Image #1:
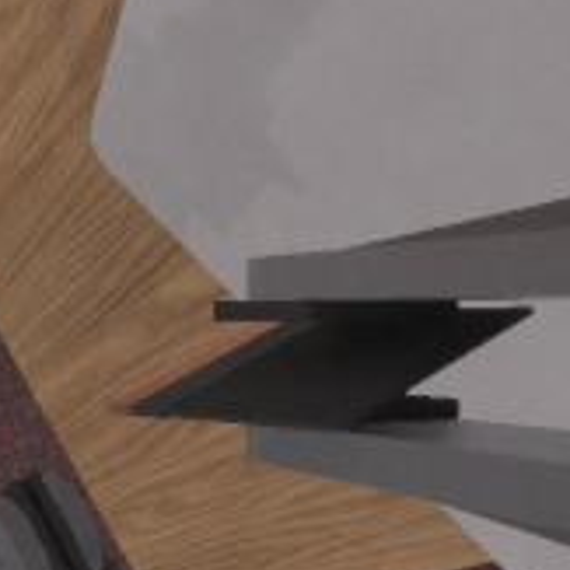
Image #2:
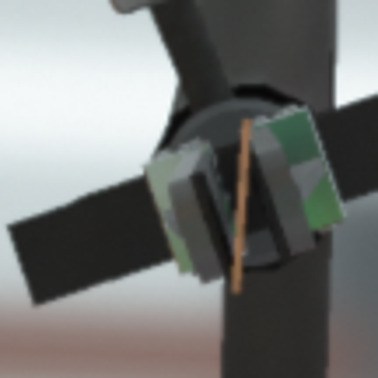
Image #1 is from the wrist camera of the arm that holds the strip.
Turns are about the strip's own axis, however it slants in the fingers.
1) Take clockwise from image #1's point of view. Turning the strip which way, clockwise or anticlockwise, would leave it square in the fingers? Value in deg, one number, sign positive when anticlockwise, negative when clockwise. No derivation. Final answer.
-23
